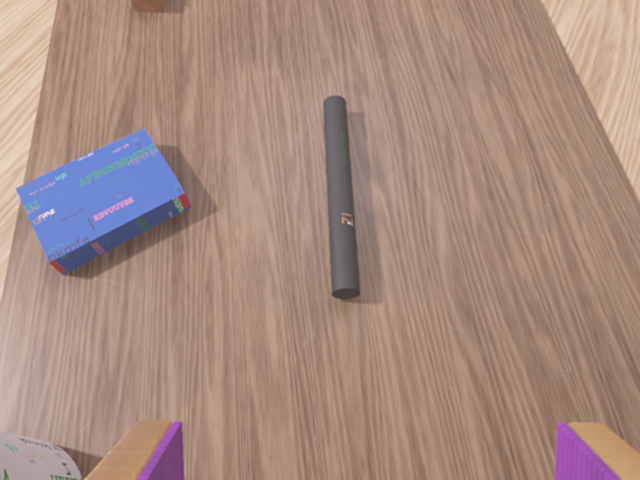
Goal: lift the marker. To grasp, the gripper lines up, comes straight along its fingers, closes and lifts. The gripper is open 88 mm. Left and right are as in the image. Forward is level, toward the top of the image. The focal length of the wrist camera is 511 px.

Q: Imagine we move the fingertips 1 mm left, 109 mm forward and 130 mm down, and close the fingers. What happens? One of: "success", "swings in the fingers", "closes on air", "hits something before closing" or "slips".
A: success

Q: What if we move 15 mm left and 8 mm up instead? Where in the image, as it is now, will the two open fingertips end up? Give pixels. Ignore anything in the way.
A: [108, 455] and [500, 457]
